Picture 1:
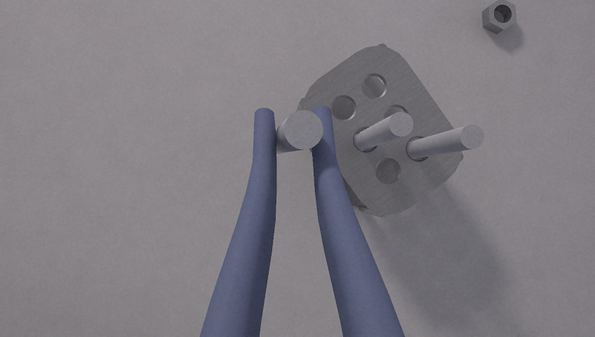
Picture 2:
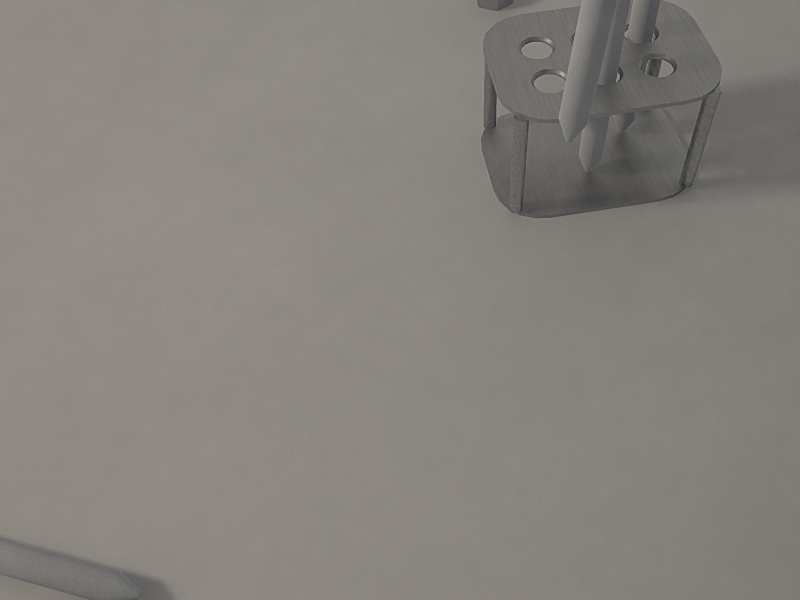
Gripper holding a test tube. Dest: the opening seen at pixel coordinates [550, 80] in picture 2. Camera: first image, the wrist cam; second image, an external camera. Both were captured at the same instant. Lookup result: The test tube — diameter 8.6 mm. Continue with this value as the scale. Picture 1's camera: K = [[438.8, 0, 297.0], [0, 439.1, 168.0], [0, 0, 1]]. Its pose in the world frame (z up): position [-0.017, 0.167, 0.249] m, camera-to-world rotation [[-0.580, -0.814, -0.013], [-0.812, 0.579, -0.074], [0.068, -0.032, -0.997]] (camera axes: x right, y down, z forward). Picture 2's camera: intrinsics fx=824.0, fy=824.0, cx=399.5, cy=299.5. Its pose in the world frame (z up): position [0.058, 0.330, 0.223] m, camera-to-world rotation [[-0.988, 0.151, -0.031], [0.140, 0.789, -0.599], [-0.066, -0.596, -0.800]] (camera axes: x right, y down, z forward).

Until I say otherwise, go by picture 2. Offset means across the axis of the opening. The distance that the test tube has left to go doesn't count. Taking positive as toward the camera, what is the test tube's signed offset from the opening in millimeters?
+36.8 mm
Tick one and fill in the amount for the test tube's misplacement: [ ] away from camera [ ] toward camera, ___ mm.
Toward camera, 36.8 mm
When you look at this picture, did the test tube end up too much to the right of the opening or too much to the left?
right
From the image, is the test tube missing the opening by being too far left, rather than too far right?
No
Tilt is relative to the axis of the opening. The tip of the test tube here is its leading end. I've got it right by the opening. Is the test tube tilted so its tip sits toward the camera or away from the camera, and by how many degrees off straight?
Tip toward the camera, 2°
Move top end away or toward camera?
toward
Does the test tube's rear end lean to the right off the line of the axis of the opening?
Yes
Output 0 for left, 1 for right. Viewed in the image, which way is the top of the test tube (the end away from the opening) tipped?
1
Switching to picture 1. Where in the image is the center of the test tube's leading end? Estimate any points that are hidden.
[273, 144]
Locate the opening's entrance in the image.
[343, 108]
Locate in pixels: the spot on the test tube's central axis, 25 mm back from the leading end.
[277, 142]
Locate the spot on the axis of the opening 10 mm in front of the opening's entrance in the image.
[347, 104]
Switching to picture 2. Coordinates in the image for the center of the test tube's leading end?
[569, 139]
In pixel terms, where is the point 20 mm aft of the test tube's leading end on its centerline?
[581, 83]
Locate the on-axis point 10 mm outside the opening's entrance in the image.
[552, 55]
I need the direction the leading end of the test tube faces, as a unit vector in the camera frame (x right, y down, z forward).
[-0.01, 0.62, 0.79]
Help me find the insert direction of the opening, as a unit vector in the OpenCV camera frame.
[0.07, 0.60, 0.80]
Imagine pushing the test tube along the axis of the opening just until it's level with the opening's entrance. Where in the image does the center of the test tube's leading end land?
[566, 161]
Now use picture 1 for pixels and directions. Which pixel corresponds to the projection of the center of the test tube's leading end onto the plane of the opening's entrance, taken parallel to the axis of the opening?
[272, 146]
